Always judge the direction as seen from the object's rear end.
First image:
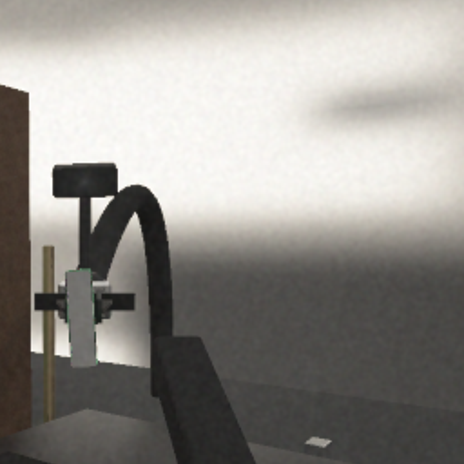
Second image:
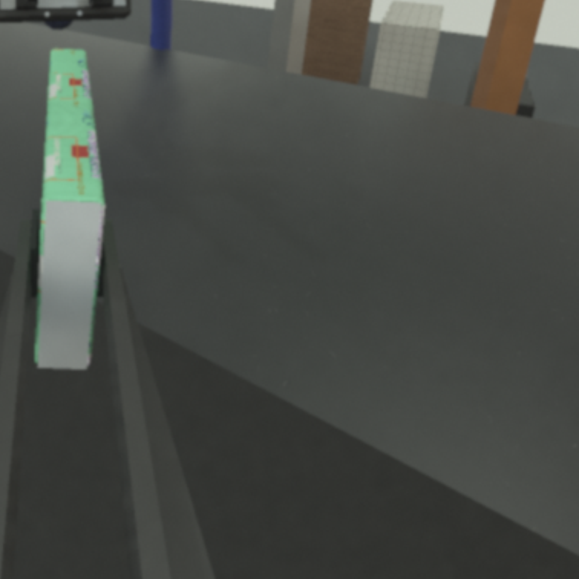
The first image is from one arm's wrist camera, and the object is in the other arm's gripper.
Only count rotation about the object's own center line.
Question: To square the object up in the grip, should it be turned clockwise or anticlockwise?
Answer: Anticlockwise
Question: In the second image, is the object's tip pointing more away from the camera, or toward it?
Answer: Away
